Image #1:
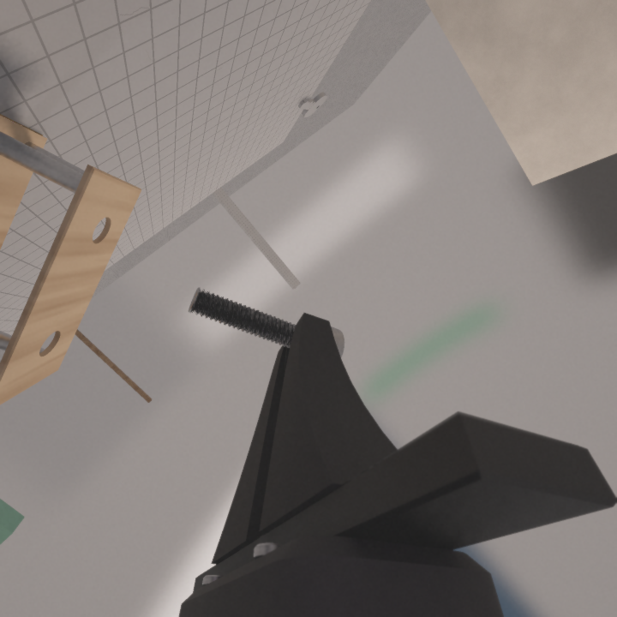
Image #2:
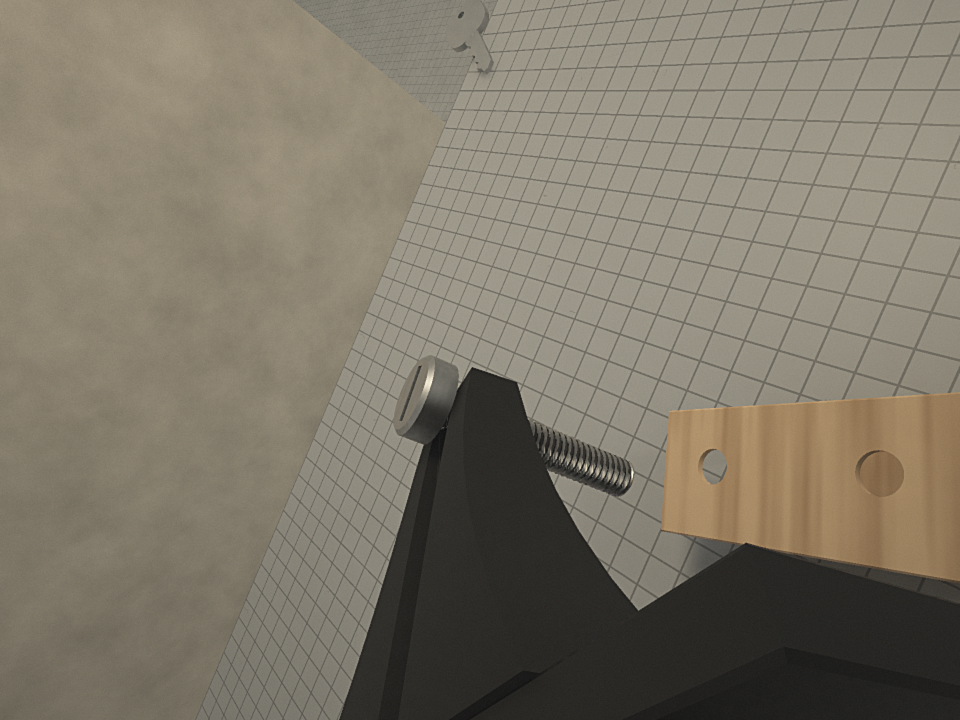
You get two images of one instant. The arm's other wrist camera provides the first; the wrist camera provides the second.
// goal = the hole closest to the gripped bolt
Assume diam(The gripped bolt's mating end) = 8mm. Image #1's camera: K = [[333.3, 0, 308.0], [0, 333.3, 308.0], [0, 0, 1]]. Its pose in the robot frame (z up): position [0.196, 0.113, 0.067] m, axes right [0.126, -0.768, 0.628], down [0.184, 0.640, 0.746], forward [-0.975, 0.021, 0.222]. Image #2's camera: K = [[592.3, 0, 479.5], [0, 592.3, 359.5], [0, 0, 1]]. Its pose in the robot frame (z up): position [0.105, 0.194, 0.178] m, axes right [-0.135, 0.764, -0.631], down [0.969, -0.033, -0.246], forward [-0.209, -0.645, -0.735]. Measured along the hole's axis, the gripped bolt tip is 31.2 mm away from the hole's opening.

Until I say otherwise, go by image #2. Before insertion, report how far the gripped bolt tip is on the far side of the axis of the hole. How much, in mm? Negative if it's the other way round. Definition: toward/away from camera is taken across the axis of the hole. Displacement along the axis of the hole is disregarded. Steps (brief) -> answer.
Image #2: tip at (622, 478), hole at (712, 466)
Image #1: tip at (193, 299), hole at (101, 230)
Let g be the gap along the axis, d the offset away from image #2's camera, and s the offset downward in image #2
s ≈ 6.1 mm
In image #2 it looks 16.3 mm out along the axis: 0.66 g + 0.75 d - 0.02 s = 16.3
In image #1 it looks 26.9 mm out along the axis: 0.93 g - 0.03 d - 0.37 s = 26.9
Solving: g = 31.2 mm, d = -5.5 mm
So: -5.5
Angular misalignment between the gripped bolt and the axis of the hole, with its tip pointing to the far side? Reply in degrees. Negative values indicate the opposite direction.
-4
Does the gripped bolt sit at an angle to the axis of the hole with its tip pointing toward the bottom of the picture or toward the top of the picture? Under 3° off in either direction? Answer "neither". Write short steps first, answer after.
Tip at (622, 478)
30 mm back along its center line: (496, 427)
If it were straight, that would be at (494, 457)
The difference has a component of 29.3 px toward the top of the picture
At about 5.5 px/mm, that's 29.3 / 5.5 = 5.3 mm
Its rear end leans asin(5.3 / 30) = 10° that way, so its tip points toward the bottom of the picture
So: down
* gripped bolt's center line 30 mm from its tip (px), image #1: (286, 334)
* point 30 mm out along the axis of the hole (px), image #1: (200, 279)
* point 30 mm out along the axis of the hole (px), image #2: (613, 447)
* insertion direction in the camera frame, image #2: [0.87, 0.22, 0.44]
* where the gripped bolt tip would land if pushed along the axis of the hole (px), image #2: (728, 496)
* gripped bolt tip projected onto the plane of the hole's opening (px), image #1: (82, 245)
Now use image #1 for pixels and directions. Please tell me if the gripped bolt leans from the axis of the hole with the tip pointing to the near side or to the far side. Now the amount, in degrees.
near side, 10°
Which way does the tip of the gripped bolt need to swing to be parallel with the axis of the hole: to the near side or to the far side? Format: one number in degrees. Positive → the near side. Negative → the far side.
-10
